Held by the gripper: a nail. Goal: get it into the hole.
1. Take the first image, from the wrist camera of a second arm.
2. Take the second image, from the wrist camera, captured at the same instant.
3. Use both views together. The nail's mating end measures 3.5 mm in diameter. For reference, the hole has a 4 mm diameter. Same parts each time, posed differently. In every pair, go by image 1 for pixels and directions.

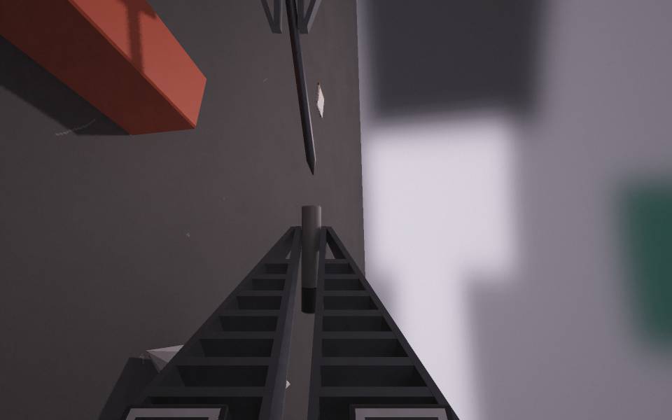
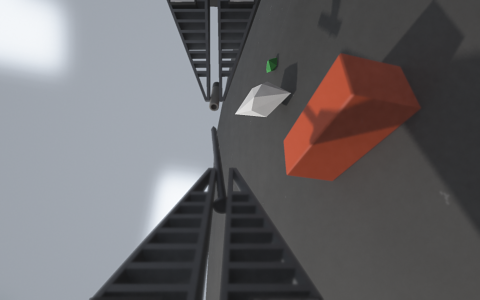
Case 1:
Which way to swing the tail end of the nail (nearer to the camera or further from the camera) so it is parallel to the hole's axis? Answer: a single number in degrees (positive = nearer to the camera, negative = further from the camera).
-7

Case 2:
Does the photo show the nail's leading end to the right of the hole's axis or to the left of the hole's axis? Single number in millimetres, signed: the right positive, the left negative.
0.6

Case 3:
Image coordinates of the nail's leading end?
[313, 174]

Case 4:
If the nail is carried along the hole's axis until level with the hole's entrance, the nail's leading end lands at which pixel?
[313, 207]

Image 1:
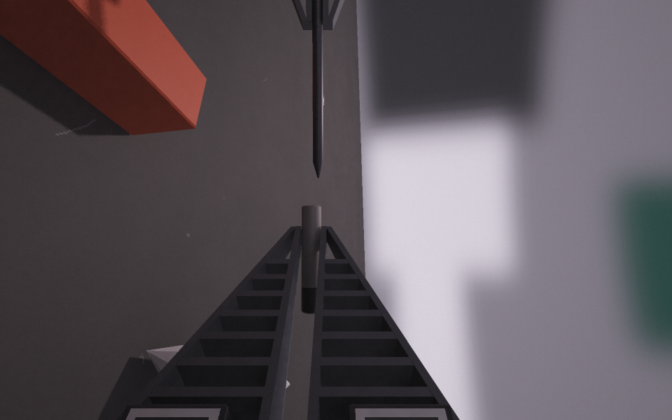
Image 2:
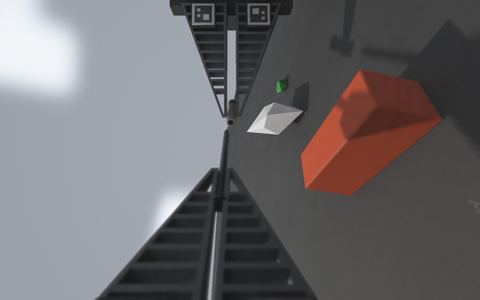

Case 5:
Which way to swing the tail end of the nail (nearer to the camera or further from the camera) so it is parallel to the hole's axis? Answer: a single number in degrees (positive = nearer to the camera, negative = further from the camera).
-5

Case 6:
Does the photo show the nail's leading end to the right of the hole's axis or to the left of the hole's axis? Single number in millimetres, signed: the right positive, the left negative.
2.2

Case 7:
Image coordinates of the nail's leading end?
[318, 178]

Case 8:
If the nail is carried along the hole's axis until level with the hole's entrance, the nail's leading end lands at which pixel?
[318, 206]
